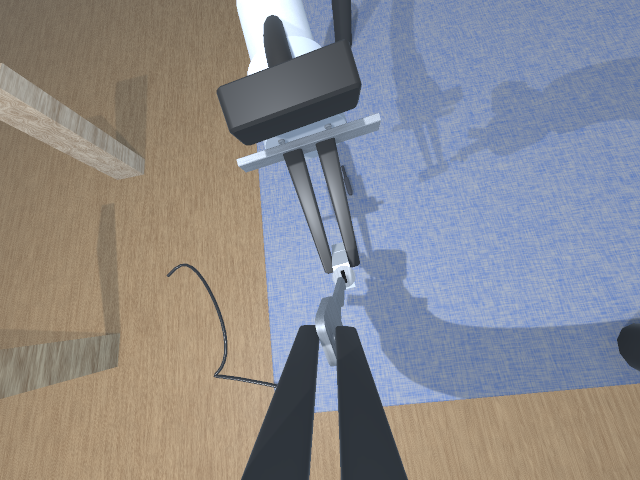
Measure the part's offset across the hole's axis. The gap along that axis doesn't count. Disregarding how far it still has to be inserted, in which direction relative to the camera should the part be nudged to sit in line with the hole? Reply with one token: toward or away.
away
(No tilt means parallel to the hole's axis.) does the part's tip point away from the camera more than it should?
no
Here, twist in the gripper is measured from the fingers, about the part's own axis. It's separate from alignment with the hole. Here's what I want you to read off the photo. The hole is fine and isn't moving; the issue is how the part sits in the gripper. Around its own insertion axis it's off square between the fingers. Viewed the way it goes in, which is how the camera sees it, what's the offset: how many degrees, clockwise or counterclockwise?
20 degrees counterclockwise
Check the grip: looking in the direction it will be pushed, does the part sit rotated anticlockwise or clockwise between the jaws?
It sits rotated anticlockwise between the jaws.
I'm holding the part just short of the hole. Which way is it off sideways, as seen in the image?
Left.
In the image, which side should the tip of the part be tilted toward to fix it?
Left
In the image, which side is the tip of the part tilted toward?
Right
